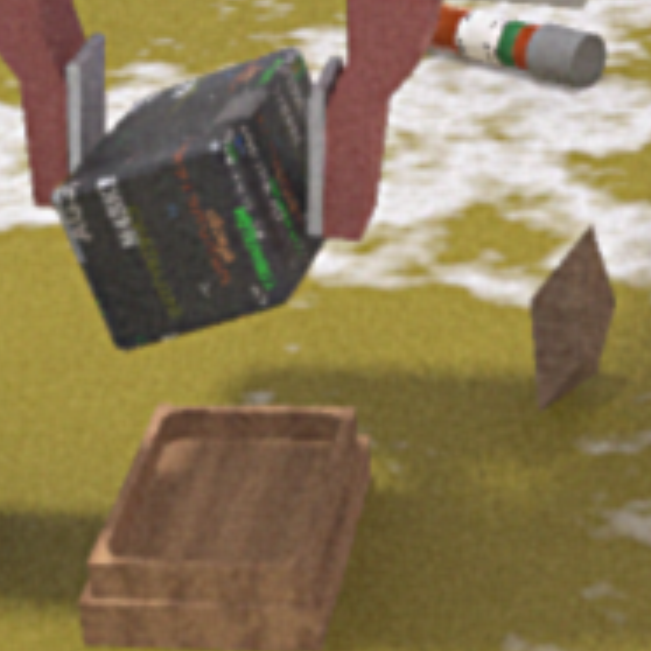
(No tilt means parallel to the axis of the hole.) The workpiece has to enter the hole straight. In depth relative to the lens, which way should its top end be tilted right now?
Toward the lens
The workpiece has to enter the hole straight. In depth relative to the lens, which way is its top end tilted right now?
Away from the lens
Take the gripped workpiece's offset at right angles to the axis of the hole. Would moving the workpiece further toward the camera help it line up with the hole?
No
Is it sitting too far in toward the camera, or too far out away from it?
Too far in toward the camera
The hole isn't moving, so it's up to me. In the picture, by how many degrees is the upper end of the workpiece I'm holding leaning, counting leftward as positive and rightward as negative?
17°
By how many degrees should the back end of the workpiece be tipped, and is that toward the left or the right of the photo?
17°, toward the right.
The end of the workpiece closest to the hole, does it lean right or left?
It leans right.
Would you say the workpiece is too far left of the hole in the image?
No
